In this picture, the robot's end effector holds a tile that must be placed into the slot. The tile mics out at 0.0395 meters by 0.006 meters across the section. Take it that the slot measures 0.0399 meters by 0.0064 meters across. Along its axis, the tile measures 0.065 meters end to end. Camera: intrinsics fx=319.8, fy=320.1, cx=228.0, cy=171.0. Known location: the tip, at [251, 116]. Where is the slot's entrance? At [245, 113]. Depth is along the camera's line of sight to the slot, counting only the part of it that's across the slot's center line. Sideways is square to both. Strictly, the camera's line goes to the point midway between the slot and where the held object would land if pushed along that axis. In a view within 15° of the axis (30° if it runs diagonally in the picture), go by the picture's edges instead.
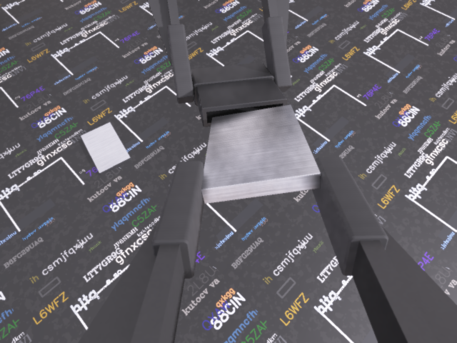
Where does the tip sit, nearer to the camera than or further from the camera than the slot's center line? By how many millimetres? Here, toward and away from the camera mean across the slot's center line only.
further, 1.1 mm
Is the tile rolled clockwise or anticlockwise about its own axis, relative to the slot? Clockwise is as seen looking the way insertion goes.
anticlockwise
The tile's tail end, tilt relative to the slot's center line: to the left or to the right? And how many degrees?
left, 7.5°
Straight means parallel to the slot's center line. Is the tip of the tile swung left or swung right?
It's swung right.
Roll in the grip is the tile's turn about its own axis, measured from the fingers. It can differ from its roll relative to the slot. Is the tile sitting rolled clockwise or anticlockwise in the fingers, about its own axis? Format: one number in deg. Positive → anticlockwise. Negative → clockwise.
7.6
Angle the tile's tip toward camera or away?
toward
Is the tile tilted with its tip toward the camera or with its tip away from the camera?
It's tilted 11.4° with its tip away from the camera.
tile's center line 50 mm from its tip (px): [257, 166]
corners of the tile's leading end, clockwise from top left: [212, 117], [290, 104], [291, 115], [214, 128]
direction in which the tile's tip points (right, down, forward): [0.02, -0.52, 0.85]
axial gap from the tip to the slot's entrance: 4.0 mm
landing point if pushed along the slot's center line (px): [249, 112]
